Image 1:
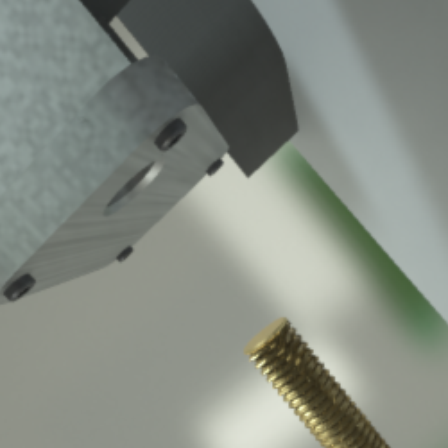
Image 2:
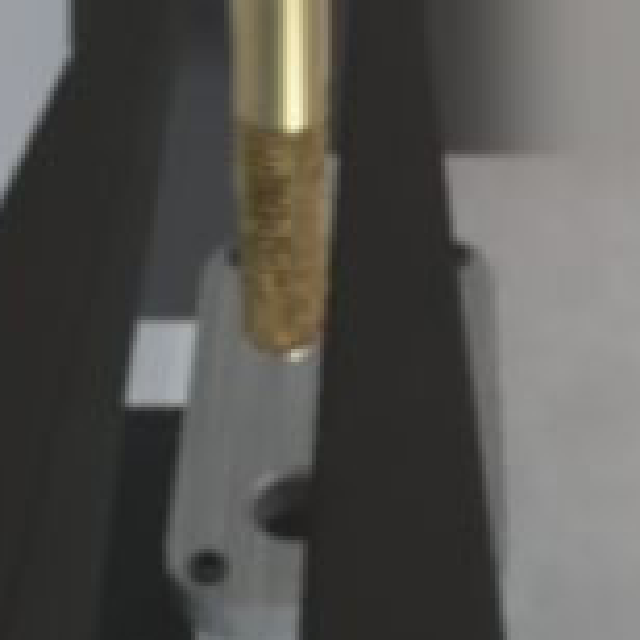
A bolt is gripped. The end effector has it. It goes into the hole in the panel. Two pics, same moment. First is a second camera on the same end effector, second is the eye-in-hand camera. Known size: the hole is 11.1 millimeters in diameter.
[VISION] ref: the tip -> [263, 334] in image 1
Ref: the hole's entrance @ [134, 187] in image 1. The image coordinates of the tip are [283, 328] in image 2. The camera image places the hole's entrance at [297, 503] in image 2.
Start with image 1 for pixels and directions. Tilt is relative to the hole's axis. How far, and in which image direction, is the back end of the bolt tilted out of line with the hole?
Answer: 2° to the left
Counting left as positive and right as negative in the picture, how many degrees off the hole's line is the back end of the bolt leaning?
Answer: 2°
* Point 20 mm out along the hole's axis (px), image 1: [220, 285]
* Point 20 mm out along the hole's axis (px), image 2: [289, 394]
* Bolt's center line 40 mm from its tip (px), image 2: [279, 41]
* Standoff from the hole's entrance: 31.1 mm
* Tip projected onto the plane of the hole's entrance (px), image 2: [296, 504]
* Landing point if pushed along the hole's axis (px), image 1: [134, 187]
